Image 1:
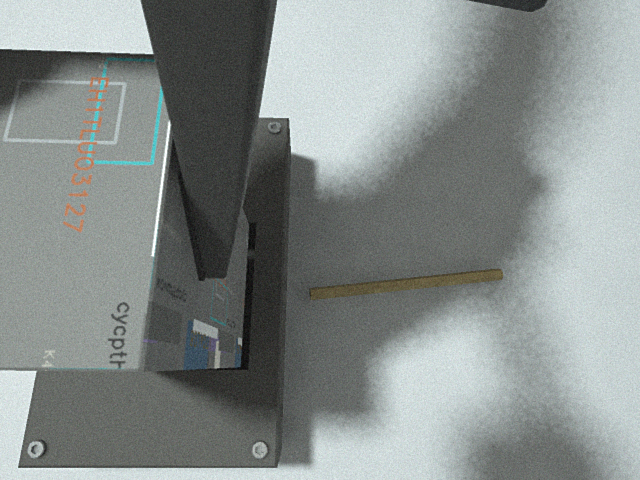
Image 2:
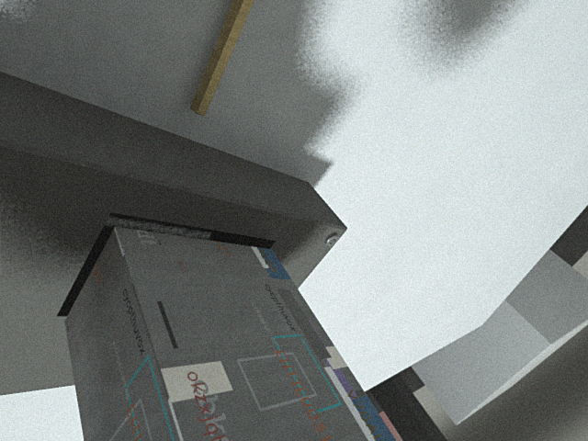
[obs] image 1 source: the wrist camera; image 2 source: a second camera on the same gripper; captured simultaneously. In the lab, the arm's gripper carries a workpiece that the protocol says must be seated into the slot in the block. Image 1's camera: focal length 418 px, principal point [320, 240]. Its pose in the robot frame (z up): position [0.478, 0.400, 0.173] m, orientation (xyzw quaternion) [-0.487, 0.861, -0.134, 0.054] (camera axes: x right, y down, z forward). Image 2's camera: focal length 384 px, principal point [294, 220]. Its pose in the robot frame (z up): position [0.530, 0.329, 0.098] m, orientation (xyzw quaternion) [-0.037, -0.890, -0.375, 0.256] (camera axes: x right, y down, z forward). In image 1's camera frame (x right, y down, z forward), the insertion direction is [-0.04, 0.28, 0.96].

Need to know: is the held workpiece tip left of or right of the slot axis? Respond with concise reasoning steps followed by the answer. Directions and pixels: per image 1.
Tip at [197, 292], slot at [202, 291]
Gap along the axis ≈ 1.3 mm
Pushed straight in, it lands at [198, 292]
Its miss has a component of 3.3 px left
Scale that way ≈ 2.94 px/mm
Offset = 3.3 / 2.94 = 1.1 mm
=> Left
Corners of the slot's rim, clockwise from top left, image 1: [159, 220], [256, 222], [248, 370], [141, 369]
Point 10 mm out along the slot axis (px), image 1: [194, 286]
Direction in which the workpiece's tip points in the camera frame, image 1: [-0.04, 0.28, 0.96]
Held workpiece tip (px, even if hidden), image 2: [179, 280]
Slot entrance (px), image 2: [178, 274]
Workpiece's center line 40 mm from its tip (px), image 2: [235, 415]
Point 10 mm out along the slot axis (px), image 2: [190, 301]
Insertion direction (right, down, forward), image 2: [-0.48, -0.65, 0.59]
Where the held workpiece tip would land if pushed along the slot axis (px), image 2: [178, 277]
